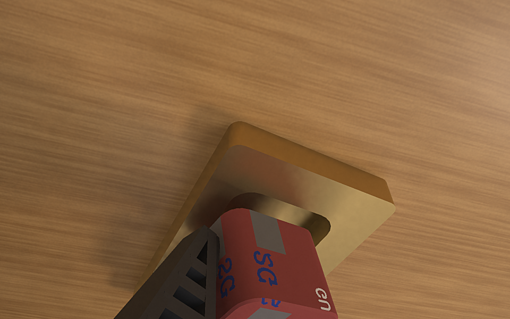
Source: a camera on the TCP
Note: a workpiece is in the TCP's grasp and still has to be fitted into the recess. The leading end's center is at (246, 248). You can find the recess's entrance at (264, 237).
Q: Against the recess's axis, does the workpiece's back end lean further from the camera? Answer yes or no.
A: yes
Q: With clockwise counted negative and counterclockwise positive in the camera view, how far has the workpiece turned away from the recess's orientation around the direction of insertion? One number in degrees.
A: -8°
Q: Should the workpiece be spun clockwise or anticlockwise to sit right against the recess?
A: anticlockwise
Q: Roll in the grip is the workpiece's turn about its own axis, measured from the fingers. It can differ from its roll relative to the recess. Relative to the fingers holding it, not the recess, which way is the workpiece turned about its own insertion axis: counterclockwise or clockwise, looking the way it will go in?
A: Counterclockwise
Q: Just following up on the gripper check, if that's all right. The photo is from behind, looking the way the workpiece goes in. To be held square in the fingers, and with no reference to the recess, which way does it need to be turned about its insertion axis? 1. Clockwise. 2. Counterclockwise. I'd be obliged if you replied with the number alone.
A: 1
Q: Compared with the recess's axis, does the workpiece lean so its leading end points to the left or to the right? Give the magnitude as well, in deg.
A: 9° left
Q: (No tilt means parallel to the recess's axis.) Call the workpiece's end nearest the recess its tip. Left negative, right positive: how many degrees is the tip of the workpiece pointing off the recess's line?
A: -9°
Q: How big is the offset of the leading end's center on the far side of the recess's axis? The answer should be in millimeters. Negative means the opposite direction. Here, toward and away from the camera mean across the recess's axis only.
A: -2.2
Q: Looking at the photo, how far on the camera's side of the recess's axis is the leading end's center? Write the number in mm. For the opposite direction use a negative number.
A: 2.2
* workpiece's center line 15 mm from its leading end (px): (253, 289)
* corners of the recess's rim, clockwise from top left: (240, 186), (339, 221), (284, 278), (195, 252)
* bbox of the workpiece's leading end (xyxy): [176, 203, 315, 284]
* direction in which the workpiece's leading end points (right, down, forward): [-0.17, -0.67, 0.72]
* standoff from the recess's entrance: 6.2 mm
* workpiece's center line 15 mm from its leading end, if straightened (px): (245, 289)
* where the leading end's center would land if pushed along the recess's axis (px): (246, 233)
